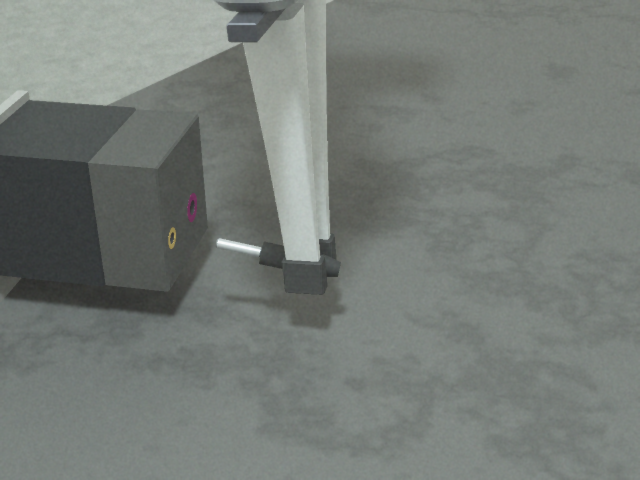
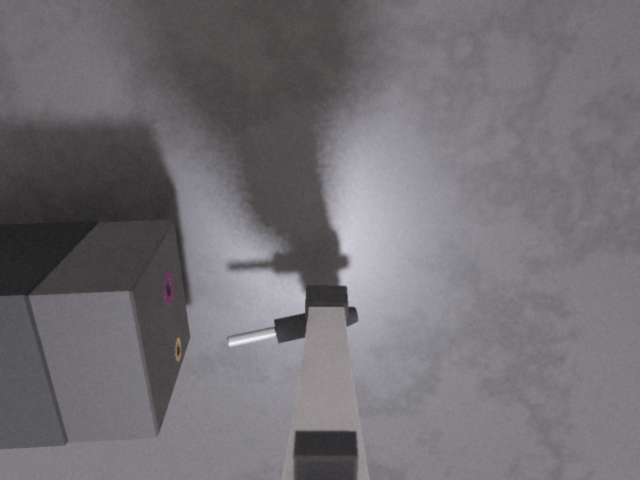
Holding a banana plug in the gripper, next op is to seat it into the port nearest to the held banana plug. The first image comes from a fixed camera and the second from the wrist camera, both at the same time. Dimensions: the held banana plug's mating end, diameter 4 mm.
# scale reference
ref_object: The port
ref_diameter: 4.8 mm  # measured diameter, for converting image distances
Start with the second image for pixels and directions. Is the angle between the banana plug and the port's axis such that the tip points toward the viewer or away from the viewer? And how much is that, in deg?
6° toward
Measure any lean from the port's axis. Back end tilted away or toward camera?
away
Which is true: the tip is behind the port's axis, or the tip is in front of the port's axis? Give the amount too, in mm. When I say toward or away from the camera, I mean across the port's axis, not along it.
0.2 mm behind
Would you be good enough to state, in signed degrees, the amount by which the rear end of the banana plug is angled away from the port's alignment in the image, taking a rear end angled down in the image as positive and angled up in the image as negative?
-9°
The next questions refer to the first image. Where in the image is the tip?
[216, 242]
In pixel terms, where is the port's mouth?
[172, 238]
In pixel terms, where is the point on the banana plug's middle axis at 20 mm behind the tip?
[266, 253]
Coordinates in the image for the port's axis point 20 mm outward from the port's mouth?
[221, 242]
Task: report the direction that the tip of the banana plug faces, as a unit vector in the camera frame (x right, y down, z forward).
[-0.98, -0.21, 0.04]
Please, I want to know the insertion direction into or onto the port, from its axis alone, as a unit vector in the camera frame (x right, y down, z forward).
[-0.98, -0.09, 0.19]
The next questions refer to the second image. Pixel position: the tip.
[227, 341]
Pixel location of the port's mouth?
[178, 349]
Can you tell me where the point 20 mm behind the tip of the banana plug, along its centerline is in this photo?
[281, 330]
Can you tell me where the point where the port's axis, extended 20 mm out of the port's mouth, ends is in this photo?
[234, 346]
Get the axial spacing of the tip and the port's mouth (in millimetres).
17.6
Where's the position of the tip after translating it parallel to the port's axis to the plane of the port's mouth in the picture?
[178, 344]
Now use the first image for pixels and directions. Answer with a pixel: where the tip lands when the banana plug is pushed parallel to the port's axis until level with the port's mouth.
[173, 238]
